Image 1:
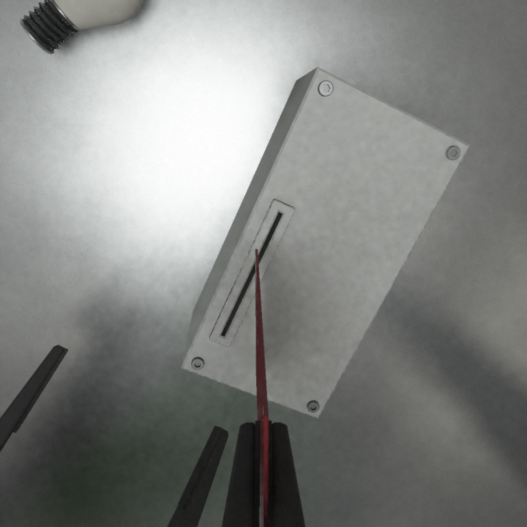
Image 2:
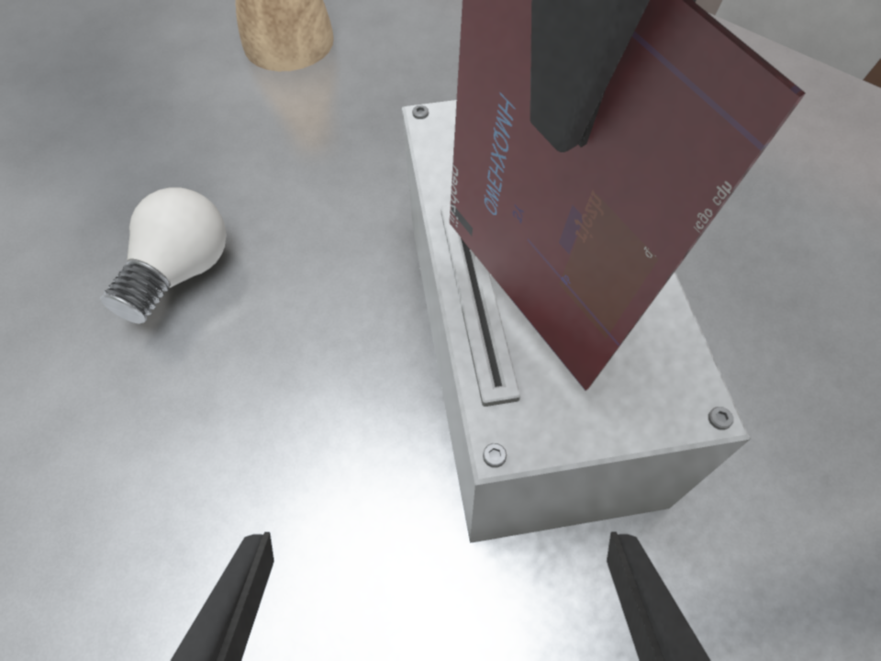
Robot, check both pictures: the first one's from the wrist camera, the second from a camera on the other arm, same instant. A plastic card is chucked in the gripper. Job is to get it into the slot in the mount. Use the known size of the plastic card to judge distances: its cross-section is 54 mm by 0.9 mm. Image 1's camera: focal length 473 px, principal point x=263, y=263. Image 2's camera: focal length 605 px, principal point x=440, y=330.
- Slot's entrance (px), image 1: x=250, y=277
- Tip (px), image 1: x=256, y=315
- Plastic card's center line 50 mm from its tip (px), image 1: x=260, y=404
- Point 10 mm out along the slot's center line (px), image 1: x=251, y=285
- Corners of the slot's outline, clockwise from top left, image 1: x=278, y=213, x=282, y=215, x=225, y=336, x=221, y=334
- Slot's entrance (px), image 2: x=476, y=291
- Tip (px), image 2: x=514, y=301
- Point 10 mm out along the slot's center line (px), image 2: x=478, y=268
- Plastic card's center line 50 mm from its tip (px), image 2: x=554, y=160
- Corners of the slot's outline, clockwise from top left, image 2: x=455, y=214, x=461, y=213, x=502, y=382, x=494, y=384
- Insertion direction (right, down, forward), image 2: [0.02, 0.51, 0.86]
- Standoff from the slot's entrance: 8.8 mm
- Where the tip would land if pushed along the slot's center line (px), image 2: x=511, y=320
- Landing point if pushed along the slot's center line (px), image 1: x=255, y=306
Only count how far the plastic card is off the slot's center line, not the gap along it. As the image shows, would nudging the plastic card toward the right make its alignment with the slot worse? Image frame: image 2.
Yes
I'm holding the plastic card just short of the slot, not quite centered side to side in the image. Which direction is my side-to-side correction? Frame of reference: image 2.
Leftward.
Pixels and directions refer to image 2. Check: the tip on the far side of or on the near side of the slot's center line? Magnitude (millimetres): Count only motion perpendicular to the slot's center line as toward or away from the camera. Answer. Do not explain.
Near side, 8.0 mm
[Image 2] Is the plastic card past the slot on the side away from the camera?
No
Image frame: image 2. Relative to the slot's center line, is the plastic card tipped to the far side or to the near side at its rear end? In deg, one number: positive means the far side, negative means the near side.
-5.7
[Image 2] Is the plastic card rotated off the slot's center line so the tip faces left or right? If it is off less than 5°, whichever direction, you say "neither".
neither
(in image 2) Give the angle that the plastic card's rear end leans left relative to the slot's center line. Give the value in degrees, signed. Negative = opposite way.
-3.2
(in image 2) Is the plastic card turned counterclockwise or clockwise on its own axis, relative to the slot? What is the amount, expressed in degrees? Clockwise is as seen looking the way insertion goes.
Counterclockwise, 24.9°
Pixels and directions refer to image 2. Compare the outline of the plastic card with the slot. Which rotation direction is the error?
Counterclockwise
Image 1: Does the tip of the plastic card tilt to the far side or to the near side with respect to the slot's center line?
Near side
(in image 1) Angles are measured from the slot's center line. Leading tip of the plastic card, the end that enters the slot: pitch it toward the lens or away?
Away
